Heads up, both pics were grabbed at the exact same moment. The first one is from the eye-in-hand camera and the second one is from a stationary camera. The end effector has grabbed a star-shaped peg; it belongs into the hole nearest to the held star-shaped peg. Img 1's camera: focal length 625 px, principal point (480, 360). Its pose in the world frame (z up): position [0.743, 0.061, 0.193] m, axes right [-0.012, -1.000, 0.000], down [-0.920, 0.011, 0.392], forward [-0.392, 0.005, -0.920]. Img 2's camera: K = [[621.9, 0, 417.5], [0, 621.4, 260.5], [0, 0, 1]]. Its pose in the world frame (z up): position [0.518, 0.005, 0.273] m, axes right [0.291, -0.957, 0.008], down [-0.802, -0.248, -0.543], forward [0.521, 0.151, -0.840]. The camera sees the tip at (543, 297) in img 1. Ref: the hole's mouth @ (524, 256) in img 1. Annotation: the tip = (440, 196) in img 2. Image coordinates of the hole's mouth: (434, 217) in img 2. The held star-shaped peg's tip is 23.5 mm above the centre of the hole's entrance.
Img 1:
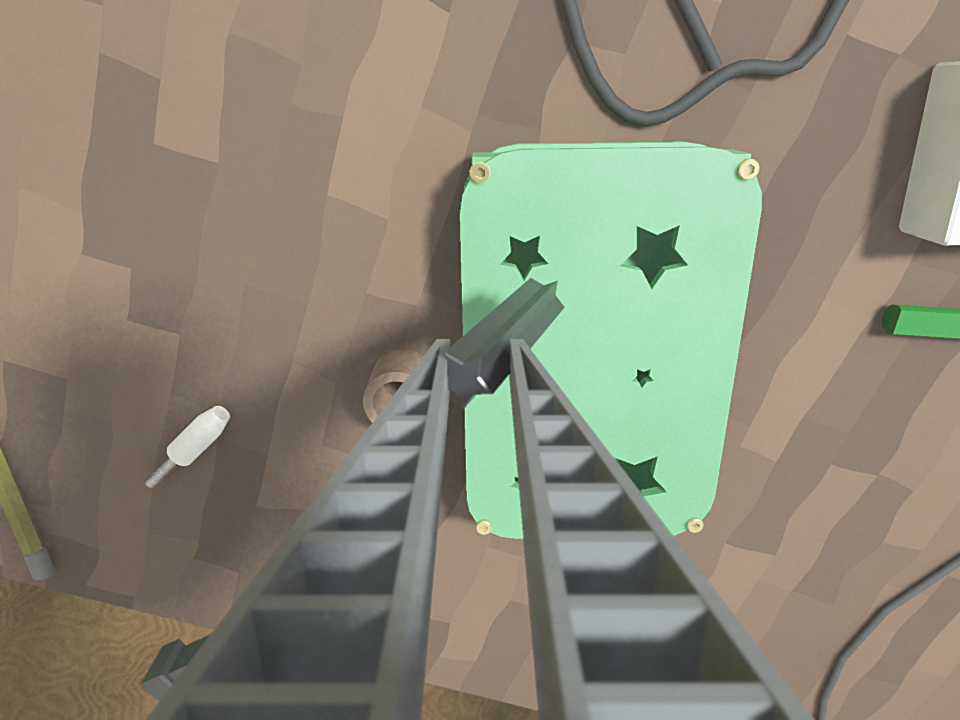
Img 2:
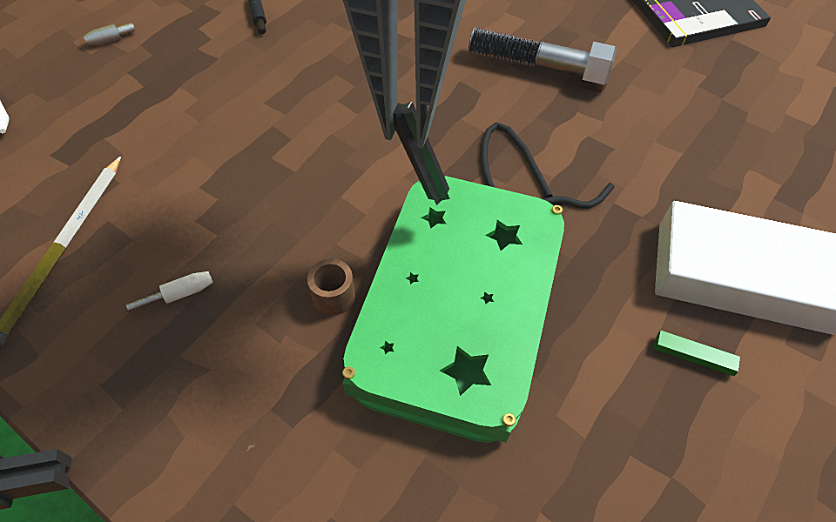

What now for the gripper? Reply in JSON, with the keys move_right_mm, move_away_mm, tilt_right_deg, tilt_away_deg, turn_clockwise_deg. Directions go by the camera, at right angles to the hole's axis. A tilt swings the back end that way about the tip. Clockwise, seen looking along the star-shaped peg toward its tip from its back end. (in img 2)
{"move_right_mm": -2.1, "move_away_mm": 5.2, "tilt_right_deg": 20, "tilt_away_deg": -6, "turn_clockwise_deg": -1}
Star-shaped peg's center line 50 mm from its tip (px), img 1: (467, 375)
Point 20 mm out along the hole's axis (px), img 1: (529, 275)
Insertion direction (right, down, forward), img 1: [0.00, -0.39, 0.92]
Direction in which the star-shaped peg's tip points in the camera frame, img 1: [0.36, -0.36, 0.86]
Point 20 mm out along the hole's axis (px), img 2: (436, 192)
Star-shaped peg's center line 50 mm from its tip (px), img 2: (403, 113)
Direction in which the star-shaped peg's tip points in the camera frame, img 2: [0.33, 0.60, 0.73]
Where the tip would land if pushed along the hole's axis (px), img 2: (438, 226)
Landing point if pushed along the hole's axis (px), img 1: (535, 272)
